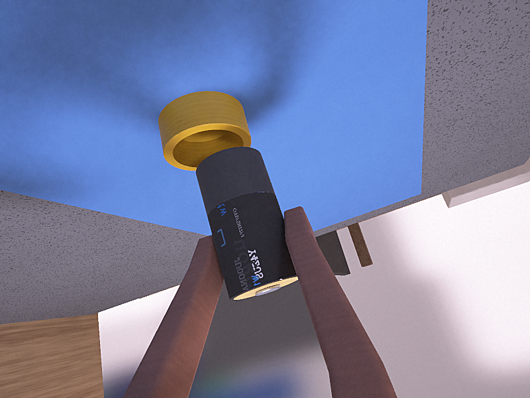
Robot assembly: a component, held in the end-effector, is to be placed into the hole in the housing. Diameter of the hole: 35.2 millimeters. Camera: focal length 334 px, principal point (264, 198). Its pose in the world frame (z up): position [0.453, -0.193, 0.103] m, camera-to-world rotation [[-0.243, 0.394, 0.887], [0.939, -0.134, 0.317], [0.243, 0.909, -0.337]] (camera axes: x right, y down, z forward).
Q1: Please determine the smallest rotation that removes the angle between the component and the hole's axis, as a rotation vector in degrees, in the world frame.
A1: [3, 1, 0]
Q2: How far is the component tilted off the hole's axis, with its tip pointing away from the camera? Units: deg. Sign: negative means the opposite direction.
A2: 1
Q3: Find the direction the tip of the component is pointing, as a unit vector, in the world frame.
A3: [0.02, -0.06, -1.00]
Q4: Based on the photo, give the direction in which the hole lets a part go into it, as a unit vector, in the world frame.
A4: [0.00, 0.00, -1.00]
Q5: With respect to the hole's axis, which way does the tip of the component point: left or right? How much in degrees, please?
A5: Left, 3°
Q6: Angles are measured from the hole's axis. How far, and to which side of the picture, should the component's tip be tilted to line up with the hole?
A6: 3° to the right
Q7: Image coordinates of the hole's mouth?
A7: (208, 150)
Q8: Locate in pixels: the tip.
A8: (229, 165)
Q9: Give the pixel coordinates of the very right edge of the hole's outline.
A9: (243, 143)
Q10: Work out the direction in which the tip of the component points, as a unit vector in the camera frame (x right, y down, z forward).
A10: [-0.30, -0.89, 0.34]
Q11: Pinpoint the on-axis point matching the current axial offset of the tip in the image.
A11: (213, 169)
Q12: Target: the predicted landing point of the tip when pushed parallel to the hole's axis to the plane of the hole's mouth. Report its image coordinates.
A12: (224, 146)
